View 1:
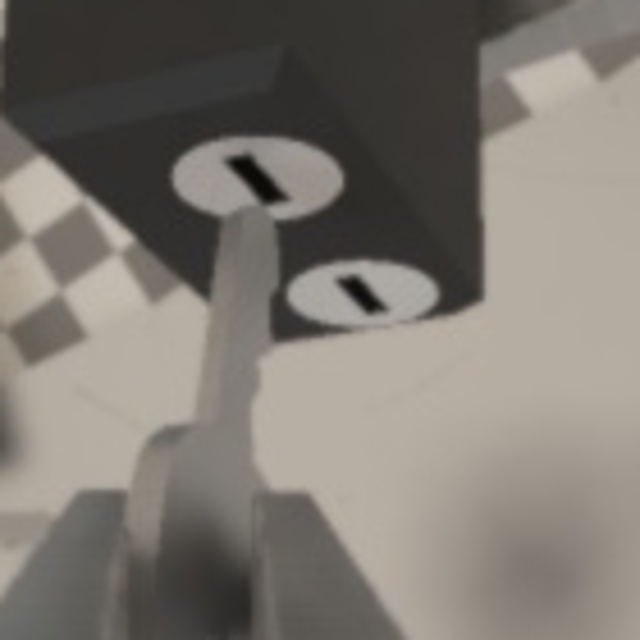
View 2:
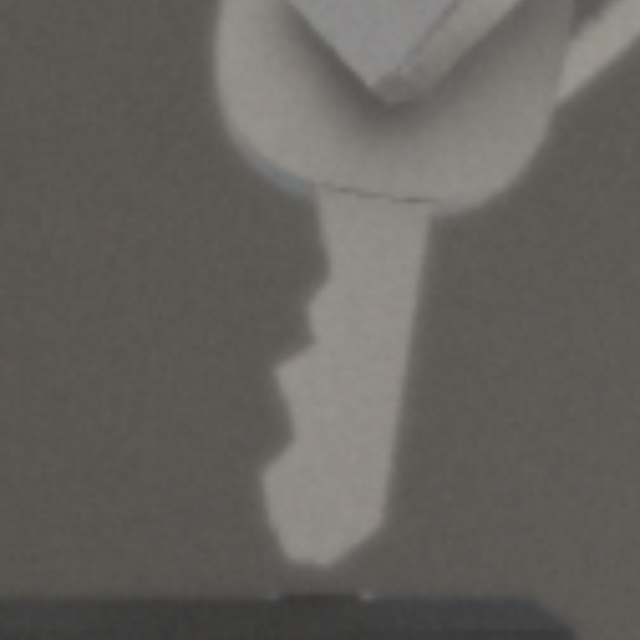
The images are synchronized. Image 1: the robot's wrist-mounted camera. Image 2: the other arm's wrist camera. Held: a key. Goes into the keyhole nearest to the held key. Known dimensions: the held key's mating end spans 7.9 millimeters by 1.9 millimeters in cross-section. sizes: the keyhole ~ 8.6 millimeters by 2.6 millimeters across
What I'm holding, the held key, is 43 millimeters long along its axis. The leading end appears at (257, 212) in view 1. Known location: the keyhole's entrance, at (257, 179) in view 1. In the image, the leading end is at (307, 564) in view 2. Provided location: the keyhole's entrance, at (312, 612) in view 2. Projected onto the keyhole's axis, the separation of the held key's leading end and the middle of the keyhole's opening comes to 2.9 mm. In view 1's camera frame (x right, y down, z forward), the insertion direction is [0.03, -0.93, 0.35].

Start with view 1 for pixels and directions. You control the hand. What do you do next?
Swing the key's tail end 5 degrees right and 8 degrees away from the camera, pivoting on its leading end. Then slide it straight in.
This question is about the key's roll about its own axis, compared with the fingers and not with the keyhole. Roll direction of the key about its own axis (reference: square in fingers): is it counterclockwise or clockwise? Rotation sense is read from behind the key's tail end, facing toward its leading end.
counterclockwise
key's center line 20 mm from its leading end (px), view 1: (229, 426)
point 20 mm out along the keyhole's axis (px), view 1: (251, 406)
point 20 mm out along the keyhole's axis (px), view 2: (312, 280)
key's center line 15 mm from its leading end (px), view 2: (346, 320)
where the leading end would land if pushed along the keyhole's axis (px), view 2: (307, 612)
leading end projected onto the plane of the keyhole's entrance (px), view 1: (258, 181)
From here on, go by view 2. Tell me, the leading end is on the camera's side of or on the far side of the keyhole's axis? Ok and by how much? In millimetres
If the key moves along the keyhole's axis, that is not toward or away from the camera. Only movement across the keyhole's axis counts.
0.0 mm
